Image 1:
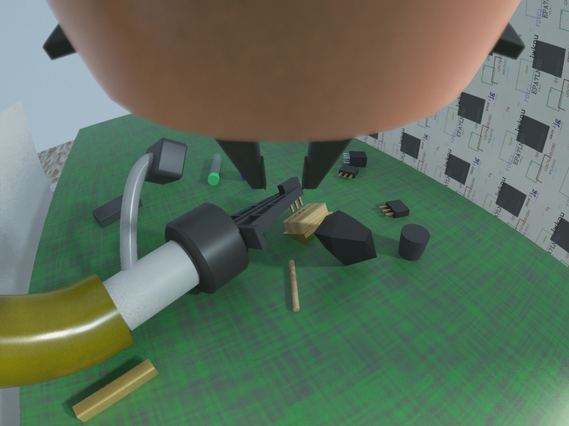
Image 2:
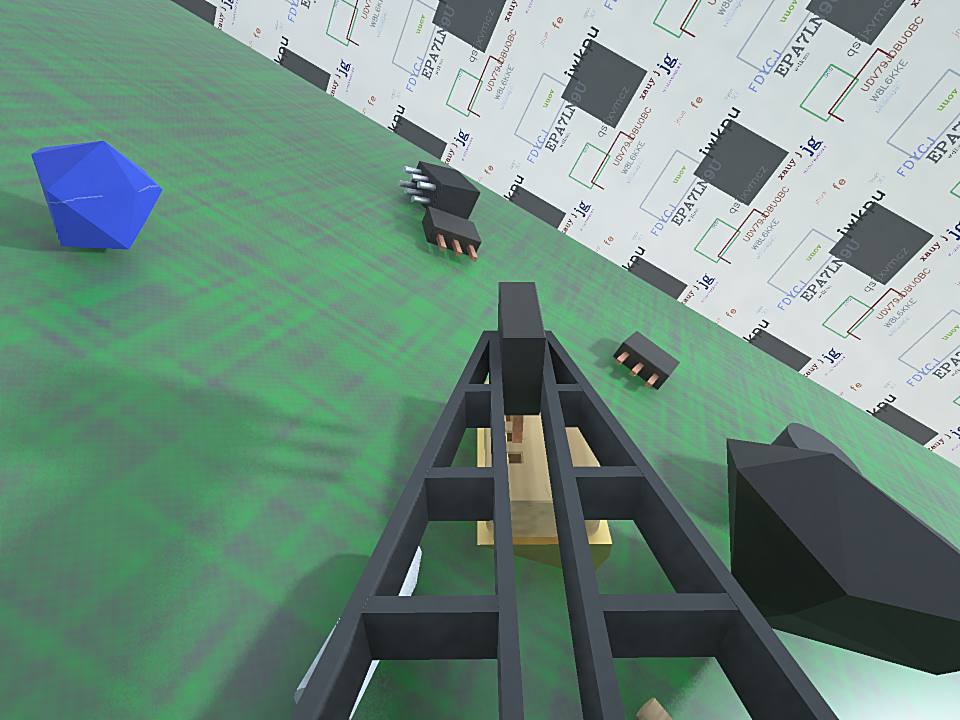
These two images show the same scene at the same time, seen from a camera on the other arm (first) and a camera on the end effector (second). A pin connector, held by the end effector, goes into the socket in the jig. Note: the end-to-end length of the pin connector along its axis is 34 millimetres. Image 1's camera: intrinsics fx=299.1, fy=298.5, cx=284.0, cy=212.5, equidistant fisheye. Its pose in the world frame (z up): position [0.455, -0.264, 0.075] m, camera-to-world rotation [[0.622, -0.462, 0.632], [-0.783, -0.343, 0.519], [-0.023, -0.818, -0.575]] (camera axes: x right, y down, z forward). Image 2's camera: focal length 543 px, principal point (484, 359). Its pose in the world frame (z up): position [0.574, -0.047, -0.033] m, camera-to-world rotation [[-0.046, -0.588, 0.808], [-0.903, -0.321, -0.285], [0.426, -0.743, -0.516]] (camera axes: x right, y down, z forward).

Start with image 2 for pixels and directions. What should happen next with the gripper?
It's lined up and straight, so slide it straight in.
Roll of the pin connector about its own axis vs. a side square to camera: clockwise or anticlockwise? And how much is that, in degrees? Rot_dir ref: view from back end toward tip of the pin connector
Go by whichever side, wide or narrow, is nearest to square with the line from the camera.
Anticlockwise, 5°
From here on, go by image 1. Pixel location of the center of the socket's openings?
(298, 213)
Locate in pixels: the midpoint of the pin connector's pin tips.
(297, 208)
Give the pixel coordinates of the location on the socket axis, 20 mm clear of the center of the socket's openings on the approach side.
(292, 197)
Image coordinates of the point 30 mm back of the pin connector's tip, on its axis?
(288, 183)
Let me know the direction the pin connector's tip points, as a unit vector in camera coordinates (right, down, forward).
[0.34, 0.89, 0.29]
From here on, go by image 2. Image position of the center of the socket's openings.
(513, 435)
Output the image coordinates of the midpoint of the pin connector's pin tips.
(515, 418)
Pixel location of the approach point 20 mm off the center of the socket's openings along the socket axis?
(516, 376)
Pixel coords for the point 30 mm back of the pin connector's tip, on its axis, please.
(519, 320)
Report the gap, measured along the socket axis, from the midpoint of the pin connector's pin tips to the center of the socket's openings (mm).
6.0 mm
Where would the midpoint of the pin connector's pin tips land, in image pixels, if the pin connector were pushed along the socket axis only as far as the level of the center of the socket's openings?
(514, 435)
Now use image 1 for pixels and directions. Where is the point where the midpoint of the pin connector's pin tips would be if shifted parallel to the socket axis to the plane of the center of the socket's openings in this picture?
(299, 213)
